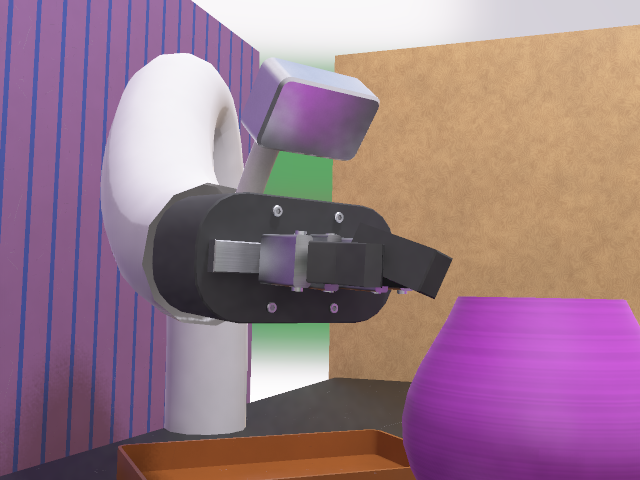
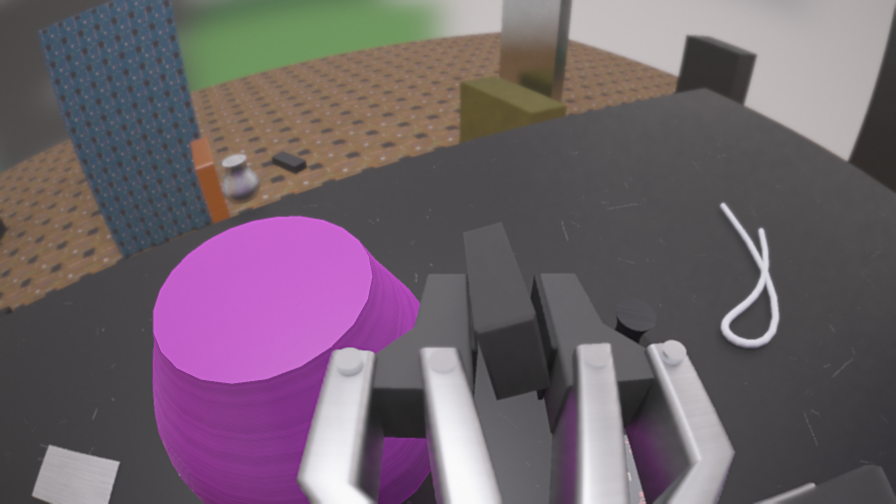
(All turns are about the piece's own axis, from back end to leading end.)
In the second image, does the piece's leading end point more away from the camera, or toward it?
away
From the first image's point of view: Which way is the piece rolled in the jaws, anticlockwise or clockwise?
clockwise
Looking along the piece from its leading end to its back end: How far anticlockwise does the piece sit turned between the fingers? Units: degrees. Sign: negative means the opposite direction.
-16.6
